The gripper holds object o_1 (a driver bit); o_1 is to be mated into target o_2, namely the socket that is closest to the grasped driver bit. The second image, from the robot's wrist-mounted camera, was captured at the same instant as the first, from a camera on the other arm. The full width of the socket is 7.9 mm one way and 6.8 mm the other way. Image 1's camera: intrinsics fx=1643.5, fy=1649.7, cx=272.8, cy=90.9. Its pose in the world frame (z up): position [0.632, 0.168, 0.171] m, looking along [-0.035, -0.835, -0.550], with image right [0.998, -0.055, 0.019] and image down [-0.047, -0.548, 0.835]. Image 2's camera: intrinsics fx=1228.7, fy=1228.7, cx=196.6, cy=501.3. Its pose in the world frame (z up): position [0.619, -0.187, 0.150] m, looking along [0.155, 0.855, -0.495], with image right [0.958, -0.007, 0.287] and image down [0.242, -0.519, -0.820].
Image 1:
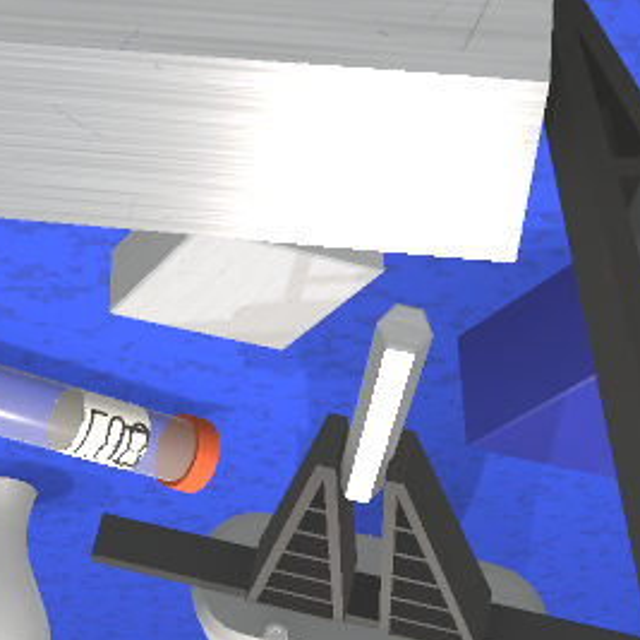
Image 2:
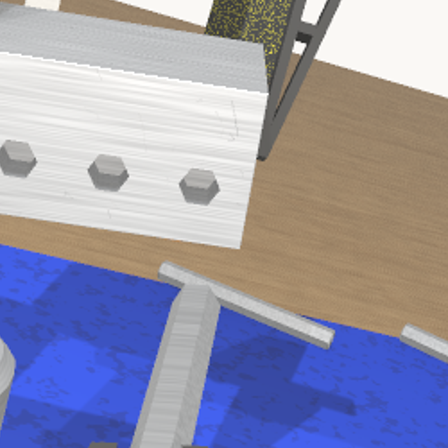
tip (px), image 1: (405, 327)
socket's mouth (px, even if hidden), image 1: (421, 68)
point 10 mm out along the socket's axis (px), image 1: (419, 118)
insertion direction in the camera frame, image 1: [-0.05, -0.48, -0.87]
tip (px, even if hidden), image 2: (196, 303)
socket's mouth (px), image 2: (199, 187)
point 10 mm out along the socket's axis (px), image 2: (198, 207)
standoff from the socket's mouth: 56.9 mm
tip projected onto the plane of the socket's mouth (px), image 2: (201, 165)
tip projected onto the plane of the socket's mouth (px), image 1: (415, 107)
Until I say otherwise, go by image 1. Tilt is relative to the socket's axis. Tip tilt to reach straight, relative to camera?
2° toward the camera.
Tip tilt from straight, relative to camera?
2° away from the camera.
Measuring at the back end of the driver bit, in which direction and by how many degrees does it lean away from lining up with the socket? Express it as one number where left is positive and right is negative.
+5°
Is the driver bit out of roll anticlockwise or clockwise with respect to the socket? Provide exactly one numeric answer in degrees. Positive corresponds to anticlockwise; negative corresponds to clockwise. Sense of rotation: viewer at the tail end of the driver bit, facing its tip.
+7
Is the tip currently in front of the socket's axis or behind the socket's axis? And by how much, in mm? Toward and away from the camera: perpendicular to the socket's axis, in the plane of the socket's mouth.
in front, 4.2 mm
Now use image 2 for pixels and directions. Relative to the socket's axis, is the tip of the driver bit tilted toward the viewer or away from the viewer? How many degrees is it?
away, 3°
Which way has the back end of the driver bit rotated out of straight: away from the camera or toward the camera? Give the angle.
Toward the camera, 3°
